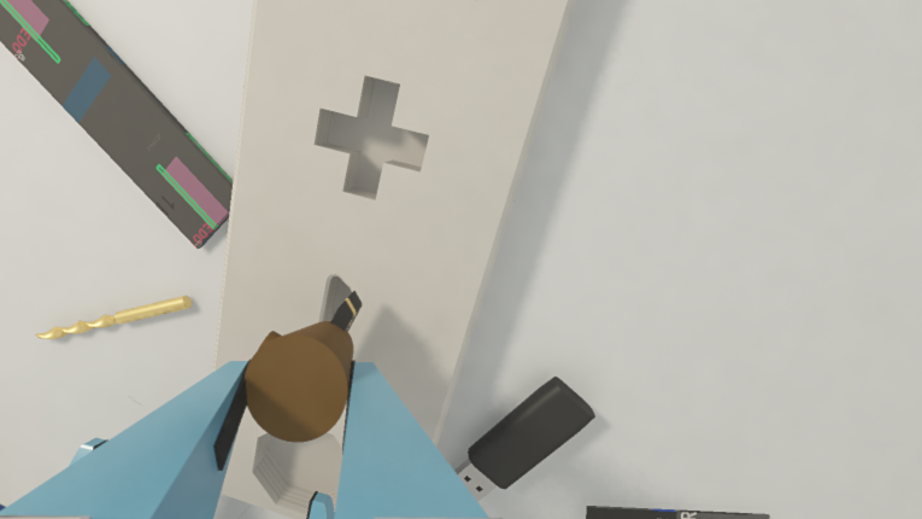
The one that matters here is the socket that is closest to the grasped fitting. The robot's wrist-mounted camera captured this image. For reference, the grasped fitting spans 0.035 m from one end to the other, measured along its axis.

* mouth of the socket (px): (332, 326)
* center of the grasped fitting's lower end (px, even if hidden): (340, 332)
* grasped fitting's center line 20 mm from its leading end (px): (317, 361)
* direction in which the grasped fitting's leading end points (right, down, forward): [0.20, -0.32, 0.93]
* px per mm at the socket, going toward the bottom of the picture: 3.1
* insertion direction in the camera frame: [0.20, -0.32, 0.93]
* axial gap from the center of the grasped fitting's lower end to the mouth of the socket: 8 mm
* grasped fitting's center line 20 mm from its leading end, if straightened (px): (317, 361)
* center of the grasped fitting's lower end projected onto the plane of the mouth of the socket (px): (347, 322)
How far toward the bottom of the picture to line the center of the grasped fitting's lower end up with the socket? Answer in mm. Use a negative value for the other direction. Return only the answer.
2
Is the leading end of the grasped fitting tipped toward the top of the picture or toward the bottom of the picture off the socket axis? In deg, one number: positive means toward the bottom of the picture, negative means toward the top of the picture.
0.0
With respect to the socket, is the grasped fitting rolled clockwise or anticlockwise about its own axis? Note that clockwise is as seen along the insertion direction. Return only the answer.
clockwise
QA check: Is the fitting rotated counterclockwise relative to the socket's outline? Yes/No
No
